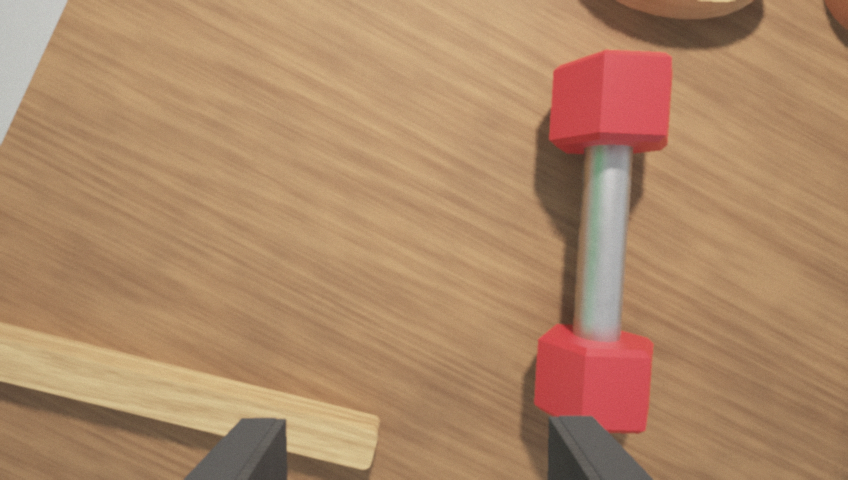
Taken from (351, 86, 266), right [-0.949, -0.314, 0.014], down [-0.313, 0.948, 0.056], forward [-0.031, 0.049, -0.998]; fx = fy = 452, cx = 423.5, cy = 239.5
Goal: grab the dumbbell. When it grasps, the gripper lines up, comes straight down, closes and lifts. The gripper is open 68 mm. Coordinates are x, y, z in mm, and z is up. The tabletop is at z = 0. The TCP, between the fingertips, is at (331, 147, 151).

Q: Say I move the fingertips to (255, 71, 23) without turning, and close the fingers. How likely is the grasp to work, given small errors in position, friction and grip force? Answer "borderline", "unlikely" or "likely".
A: likely

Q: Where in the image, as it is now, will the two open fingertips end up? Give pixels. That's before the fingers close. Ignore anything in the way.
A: (531, 245) and (656, 244)

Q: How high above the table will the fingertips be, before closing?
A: 23 mm

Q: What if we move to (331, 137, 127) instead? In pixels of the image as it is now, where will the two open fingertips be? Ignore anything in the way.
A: (317, 392) and (535, 391)

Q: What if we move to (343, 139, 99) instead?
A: (301, 357) and (484, 356)

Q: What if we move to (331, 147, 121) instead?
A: (313, 413) and (521, 412)

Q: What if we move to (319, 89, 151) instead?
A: (400, 267) and (664, 267)

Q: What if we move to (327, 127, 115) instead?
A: (347, 353) and (548, 352)

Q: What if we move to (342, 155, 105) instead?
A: (286, 404) and (473, 403)

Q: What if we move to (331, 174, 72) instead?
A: (321, 419) and (476, 418)

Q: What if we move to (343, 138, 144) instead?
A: (260, 404) and (508, 403)
